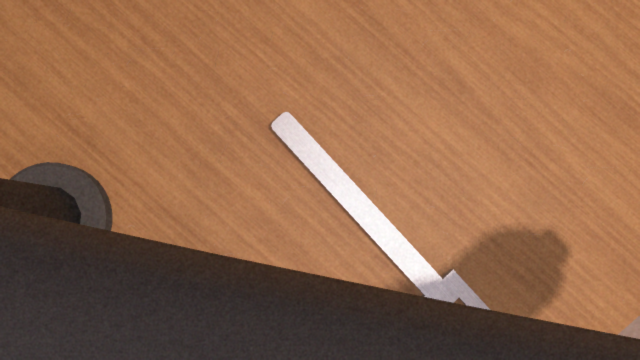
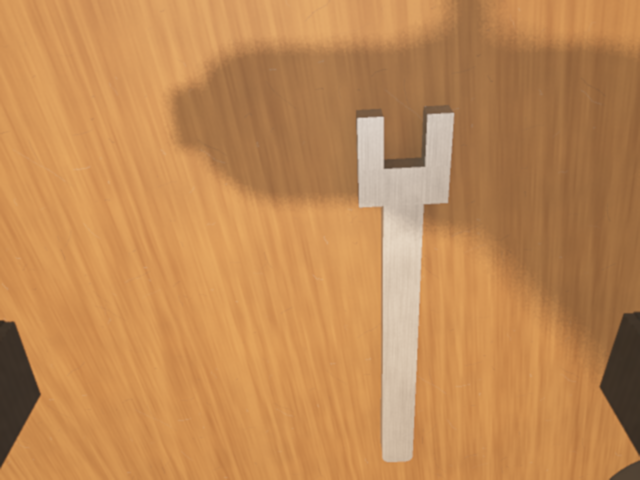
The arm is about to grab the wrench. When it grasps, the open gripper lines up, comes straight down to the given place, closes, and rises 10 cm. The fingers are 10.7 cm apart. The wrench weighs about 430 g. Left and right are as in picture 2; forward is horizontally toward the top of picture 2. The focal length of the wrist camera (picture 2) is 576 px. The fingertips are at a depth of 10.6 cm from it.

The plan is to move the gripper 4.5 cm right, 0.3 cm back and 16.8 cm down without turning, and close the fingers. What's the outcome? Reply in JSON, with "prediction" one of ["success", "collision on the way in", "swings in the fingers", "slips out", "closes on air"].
{"prediction": "swings in the fingers"}

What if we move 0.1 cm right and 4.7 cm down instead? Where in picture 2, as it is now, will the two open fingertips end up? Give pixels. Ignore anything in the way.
(111, 230) and (530, 224)
